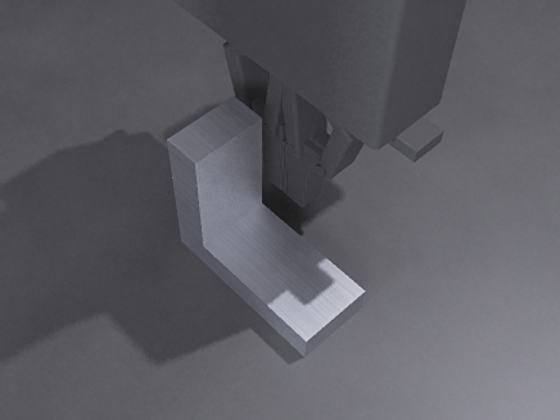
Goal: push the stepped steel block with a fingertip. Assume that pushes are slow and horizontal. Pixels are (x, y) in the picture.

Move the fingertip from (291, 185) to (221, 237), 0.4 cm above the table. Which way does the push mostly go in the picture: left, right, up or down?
left

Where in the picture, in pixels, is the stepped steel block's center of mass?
(246, 224)

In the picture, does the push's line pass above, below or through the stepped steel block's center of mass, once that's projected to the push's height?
Above it

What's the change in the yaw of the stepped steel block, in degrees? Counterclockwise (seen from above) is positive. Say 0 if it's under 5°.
21
